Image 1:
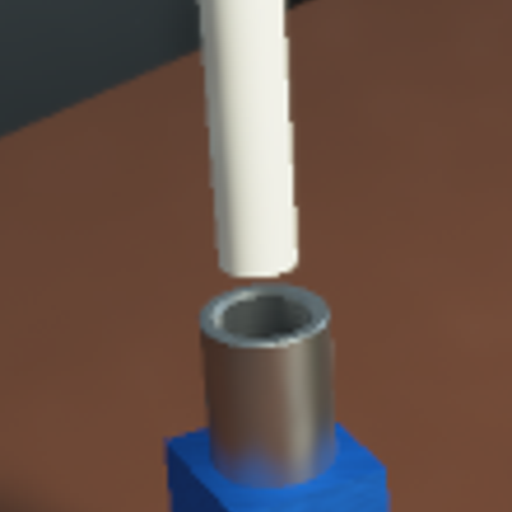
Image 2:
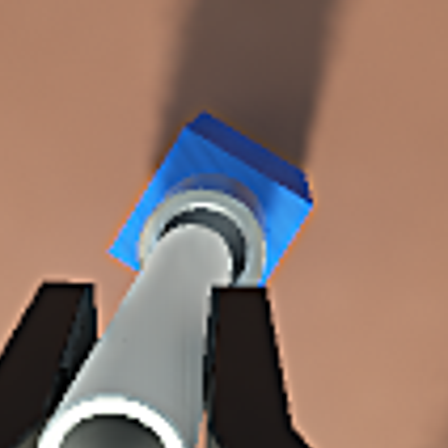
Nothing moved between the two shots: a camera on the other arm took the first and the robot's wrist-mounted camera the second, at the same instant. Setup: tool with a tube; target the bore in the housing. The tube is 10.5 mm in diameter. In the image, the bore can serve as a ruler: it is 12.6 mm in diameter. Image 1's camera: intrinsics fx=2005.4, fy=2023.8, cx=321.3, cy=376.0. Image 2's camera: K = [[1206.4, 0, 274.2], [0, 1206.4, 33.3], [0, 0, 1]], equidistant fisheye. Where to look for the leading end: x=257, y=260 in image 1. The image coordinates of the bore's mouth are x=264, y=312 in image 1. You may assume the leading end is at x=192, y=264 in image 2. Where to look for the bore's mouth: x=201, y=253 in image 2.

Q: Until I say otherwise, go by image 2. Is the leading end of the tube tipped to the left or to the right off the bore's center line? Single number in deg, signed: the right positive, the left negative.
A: 0
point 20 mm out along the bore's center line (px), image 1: x=255, y=175
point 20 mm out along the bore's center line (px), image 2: x=191, y=280

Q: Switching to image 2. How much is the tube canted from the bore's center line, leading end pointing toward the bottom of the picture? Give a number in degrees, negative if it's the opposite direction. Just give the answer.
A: 0
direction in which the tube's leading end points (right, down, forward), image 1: [0.04, 0.87, 0.49]
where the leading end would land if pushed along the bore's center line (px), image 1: x=261, y=315
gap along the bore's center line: 8 mm
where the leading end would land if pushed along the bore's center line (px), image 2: x=196, y=253
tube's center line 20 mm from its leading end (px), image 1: x=248, y=118
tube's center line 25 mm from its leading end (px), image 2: x=176, y=303
